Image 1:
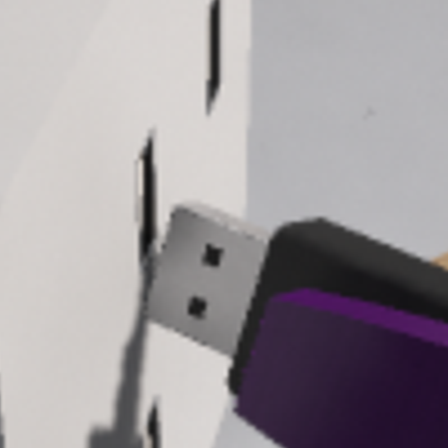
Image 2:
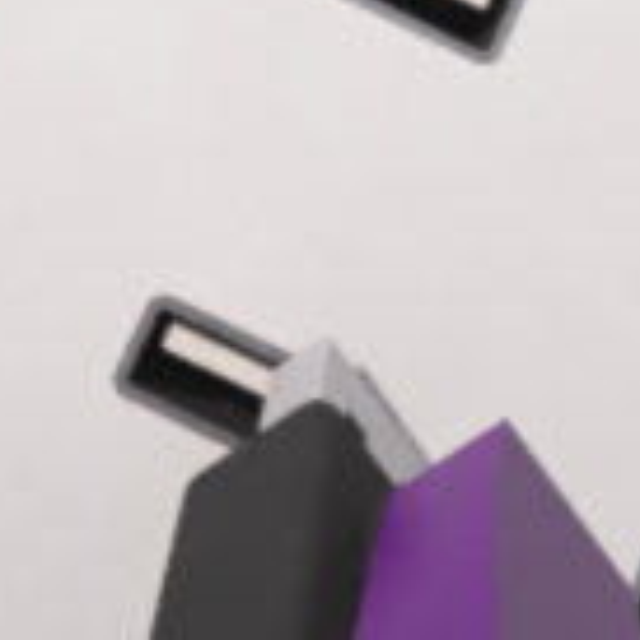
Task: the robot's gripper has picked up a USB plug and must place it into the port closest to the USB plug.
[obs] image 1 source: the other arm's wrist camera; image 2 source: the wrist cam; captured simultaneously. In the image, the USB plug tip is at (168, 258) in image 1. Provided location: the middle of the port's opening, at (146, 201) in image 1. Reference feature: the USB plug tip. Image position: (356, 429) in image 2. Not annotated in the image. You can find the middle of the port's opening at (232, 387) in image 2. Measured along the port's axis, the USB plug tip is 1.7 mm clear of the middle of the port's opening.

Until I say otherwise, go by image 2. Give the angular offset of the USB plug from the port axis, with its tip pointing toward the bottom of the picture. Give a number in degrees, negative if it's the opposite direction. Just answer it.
-18.7
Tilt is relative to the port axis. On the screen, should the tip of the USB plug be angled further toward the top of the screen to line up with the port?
No
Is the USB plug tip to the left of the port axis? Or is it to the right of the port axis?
Right
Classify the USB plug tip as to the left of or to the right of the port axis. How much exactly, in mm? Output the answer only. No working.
7.4 mm right
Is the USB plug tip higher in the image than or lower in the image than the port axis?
Lower
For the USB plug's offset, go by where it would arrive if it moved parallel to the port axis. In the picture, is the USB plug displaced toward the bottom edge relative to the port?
Yes
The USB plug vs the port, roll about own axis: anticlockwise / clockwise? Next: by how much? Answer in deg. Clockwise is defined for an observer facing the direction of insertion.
28.3° clockwise
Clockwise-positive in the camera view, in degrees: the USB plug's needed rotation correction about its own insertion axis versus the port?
-28.3°
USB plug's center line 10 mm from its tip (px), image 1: (253, 296)
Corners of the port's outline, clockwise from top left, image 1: (152, 133), (154, 236), (141, 266), (138, 163)
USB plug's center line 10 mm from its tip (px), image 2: (346, 535)
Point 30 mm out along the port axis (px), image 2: (257, 537)
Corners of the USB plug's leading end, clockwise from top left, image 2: (267, 371), (328, 330), (444, 486), (383, 526)
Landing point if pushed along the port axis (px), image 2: (353, 422)
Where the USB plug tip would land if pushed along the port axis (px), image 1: (151, 255)
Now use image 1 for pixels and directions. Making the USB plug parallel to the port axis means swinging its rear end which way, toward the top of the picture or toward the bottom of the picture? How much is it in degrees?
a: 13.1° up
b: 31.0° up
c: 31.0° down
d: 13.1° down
a
